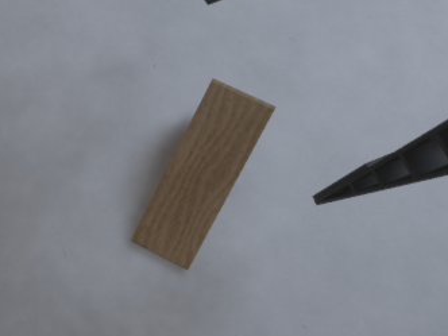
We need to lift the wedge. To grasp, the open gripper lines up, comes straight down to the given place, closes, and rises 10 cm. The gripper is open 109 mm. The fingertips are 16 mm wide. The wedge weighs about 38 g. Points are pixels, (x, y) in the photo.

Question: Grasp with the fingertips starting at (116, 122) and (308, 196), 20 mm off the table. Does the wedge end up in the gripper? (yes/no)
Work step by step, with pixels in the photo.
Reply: Way in: clear.
The fingers overlap it by 7 mm from their tips.
Width at the pads: 35 mm
Once gripped, the pads press on it about 10° from head-on.
Weight: about 38 g
Center of mass: (207, 161), 1 mm horizontally from the middle of where it's gripped
The pads can hold that.
Answer: yes
